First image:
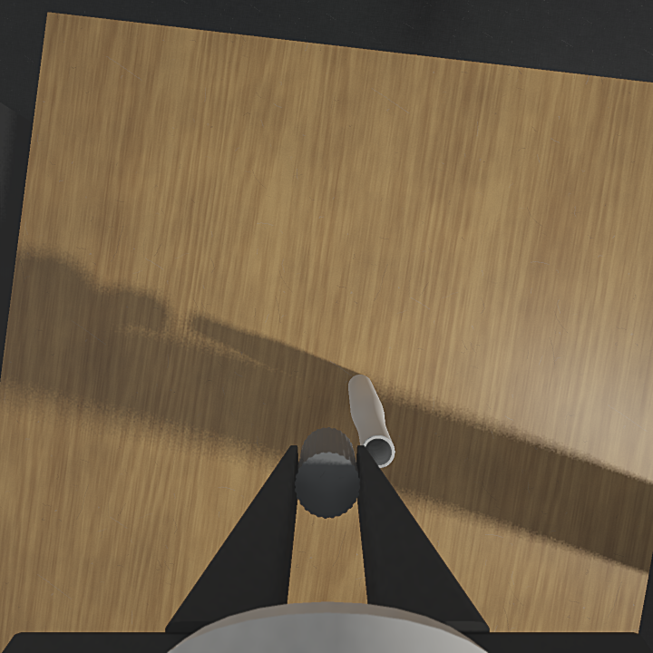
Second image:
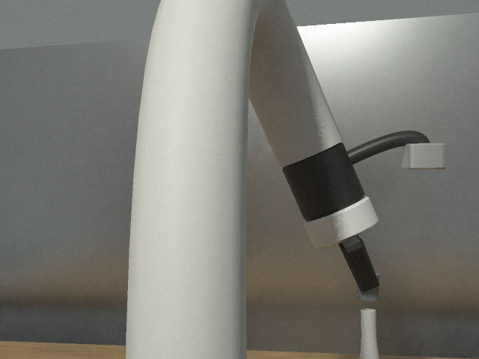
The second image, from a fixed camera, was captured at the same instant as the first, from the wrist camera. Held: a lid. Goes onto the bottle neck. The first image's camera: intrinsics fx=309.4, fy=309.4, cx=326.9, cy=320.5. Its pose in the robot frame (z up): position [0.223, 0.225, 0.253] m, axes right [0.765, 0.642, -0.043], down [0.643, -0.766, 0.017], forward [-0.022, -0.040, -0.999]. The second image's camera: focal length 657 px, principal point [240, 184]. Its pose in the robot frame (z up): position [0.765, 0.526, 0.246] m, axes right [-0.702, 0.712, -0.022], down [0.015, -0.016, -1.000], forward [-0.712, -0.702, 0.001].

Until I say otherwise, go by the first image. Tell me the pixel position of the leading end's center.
[327, 453]
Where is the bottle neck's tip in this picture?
[378, 451]
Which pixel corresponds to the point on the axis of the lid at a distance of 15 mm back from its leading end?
[327, 472]
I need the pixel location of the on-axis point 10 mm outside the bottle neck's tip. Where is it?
[381, 464]
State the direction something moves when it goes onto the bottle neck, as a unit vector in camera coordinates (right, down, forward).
[0.04, -0.02, 1.00]
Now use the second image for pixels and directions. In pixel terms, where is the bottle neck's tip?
[368, 310]
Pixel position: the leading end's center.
[367, 298]
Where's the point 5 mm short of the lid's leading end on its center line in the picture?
[367, 293]
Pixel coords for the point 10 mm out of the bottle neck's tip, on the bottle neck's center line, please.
[368, 298]
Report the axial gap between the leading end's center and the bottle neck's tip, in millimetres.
6.6 mm
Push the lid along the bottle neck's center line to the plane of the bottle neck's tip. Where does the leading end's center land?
[367, 305]
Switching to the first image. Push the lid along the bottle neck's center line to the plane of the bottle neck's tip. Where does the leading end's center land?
[328, 446]
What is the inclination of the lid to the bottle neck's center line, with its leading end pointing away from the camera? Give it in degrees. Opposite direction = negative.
+2
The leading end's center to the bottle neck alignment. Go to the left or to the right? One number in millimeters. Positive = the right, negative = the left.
+19.5
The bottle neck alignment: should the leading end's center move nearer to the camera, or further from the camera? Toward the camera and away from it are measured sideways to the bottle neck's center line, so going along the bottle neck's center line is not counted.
further
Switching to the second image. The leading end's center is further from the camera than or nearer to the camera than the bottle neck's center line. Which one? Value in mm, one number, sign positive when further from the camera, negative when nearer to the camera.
+19.9
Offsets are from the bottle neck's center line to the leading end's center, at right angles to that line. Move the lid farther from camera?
No
